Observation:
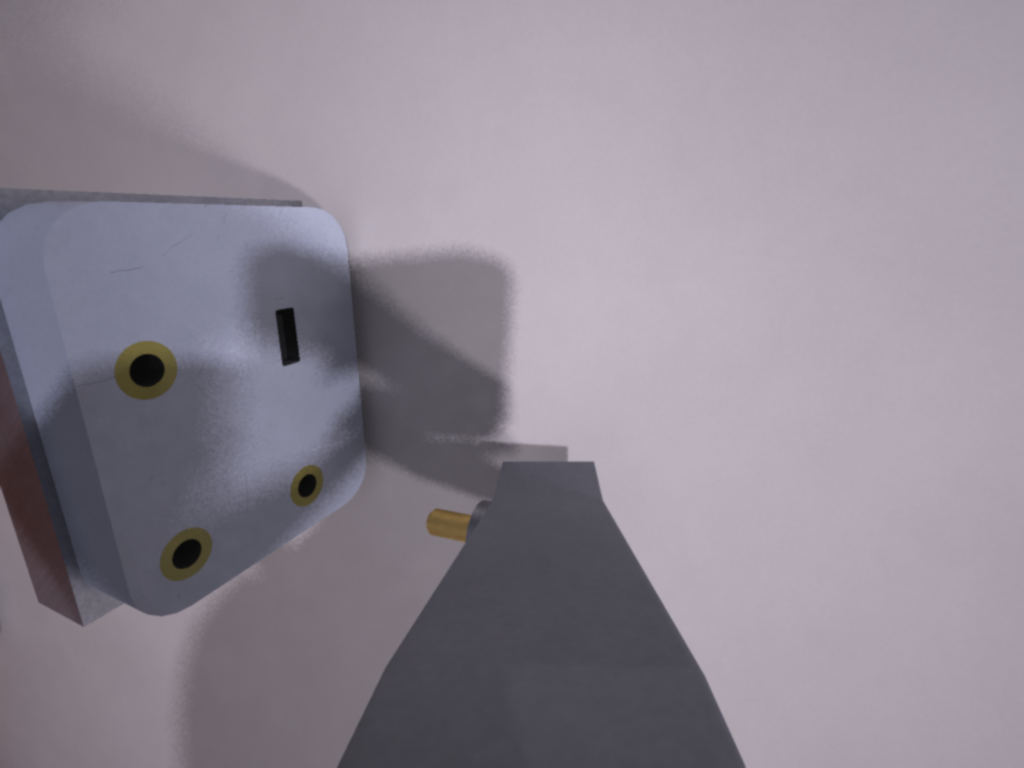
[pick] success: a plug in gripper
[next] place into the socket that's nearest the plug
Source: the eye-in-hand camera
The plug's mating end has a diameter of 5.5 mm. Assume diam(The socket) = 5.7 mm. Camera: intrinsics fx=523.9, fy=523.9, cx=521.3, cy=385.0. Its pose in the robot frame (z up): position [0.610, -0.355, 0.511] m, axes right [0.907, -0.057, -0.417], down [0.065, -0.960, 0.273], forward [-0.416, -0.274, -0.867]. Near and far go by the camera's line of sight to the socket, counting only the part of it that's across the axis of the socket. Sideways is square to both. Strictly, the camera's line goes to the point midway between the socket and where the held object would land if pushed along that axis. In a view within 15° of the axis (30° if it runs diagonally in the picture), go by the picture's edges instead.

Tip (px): (430, 520)
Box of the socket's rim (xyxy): [297, 473, 316, 497]
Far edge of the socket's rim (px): (315, 487)
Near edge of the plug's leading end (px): (426, 519)
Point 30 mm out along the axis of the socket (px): (410, 514)
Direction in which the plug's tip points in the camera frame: [-0.94, -0.09, 0.33]
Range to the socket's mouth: 13.8 cm
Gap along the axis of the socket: 36.4 mm
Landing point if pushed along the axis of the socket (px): (301, 484)
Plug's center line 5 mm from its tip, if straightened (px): (451, 526)
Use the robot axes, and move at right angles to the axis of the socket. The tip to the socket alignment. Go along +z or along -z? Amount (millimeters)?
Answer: 1.5 mm -z
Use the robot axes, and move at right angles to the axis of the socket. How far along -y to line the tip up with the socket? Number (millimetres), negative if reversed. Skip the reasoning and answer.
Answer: 1.0
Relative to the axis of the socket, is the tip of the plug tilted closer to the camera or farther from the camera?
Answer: Closer
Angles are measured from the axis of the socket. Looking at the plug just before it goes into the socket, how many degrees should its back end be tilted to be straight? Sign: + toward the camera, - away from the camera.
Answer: +3.2°
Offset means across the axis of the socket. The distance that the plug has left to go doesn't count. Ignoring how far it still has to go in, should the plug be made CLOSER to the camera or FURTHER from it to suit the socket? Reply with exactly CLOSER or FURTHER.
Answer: FURTHER
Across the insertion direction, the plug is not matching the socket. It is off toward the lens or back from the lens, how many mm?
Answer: Toward the lens, 1.8 mm.
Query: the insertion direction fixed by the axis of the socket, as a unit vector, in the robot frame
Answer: [-1.00, 0.07, 0.00]
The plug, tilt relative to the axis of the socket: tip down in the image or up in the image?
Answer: Down
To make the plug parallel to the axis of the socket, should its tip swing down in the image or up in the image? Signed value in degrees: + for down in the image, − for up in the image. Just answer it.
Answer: -3.7
